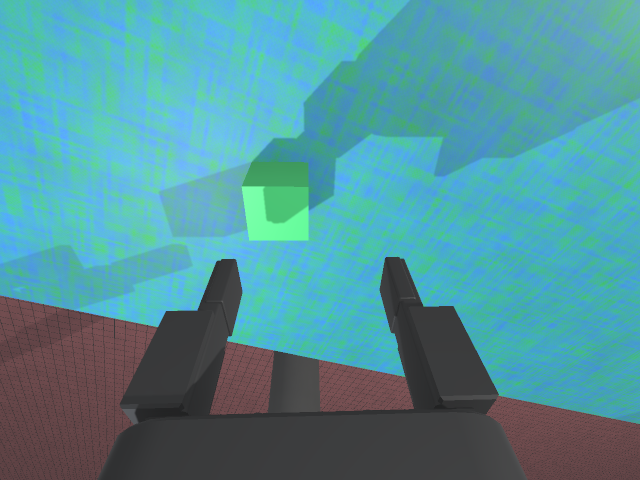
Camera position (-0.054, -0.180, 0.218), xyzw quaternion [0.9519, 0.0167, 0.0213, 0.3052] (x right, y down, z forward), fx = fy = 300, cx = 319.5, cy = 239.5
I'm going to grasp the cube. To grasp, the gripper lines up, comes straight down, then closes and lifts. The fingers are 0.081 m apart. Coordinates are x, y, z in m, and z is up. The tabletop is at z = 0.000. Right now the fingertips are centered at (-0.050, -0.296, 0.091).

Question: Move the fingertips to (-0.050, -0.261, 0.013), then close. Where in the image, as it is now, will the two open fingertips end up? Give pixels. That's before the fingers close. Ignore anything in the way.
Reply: (254, 165) and (367, 165)

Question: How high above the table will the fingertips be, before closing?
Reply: 0.013 m

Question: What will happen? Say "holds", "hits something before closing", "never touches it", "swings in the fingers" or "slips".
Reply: hits something before closing

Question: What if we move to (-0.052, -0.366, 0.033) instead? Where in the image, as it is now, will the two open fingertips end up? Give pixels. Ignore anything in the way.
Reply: (259, 291) and (353, 290)

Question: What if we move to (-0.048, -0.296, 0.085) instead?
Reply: (245, 269) and (383, 267)
